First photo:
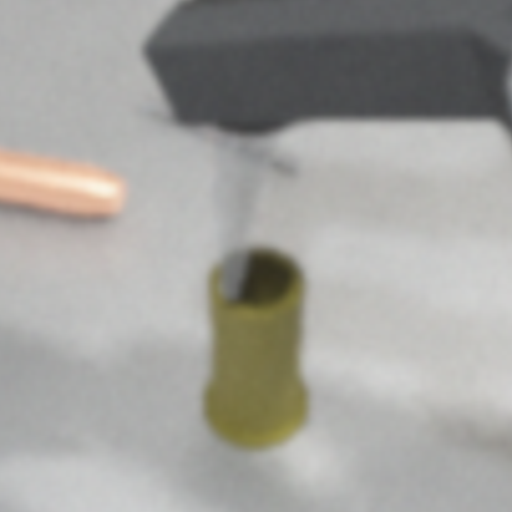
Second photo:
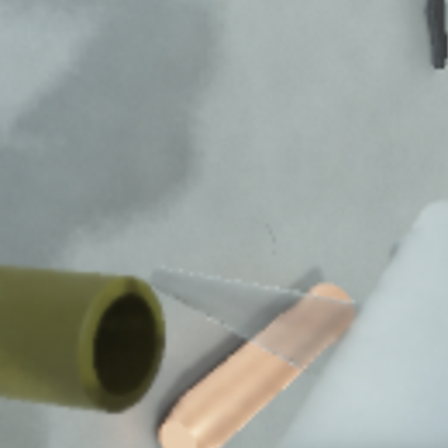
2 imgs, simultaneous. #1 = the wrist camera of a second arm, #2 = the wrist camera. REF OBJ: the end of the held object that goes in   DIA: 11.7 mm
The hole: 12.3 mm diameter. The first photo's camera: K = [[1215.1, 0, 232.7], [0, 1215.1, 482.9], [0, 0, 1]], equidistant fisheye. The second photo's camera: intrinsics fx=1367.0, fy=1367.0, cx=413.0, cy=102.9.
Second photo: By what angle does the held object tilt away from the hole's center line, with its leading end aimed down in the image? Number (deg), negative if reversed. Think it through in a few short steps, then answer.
Leading end at [156, 276]
20 mm back along its center line: [300, 328]
If it were straight, that would be at [300, 288]
The difference has a component of 39.5 px down in the image
At about 8.97 px/mm, that's 39.5 / 8.97 = 4.4 mm
Its back end leans asin(4.4 / 20) = 13° that way, so its leading end points up in the image
Final answer: -13

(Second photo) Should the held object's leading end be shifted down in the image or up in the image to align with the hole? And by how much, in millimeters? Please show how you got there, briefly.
Leading end at [156, 276], hole at [125, 344]
Gap along the axis ≈ 4.6 mm
Pushed straight in, it lands at [125, 274]
Its miss has a component of 69.9 px up in the image
Scale that way ≈ 8.42 px/mm
Offset = 69.9 / 8.42 = 8.3 mm
Final answer: Down, 8.3 mm

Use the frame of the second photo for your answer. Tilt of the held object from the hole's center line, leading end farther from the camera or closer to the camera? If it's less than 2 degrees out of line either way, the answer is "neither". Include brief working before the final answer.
If it were straight, the held object would be seen about 53° from end-on
It's seen about 59° from end-on
Its back end leans 59 - 53 = 6° farther from the camera, so its leading end points closer to the camera
Final answer: Closer

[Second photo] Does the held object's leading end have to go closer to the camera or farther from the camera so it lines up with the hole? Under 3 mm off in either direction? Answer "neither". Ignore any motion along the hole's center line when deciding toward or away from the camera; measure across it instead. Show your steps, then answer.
The second photo: leading end at [156, 276], hole at [125, 344]
The first photo: leading end at [229, 294], hole at [256, 279]
Let g be the gap along the axis, d the offset away from the second photo's camera, and s the offset downward in the second photo
s ≈ -8.3 mm
In the second photo it looks 2.4 mm out along the axis: 0.79 g + 0.61 d + 0.02 s = 2.4
In the first photo it looks -4.4 mm across the axis (right is positive): -0.72 d + 0.69 s = -4.4
Solving: g = 4.7 mm, d = -1.8 mm
Final answer: neither

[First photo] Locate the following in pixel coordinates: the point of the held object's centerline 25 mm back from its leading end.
[241, 159]

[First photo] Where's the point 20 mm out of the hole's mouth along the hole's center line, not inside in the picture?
[257, 194]

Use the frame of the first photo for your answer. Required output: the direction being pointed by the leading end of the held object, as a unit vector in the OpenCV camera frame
[-0.07, 0.70, 0.71]

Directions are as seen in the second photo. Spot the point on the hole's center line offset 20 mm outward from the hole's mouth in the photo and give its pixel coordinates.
[265, 359]

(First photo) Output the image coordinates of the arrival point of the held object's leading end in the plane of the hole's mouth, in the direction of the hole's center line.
[229, 313]
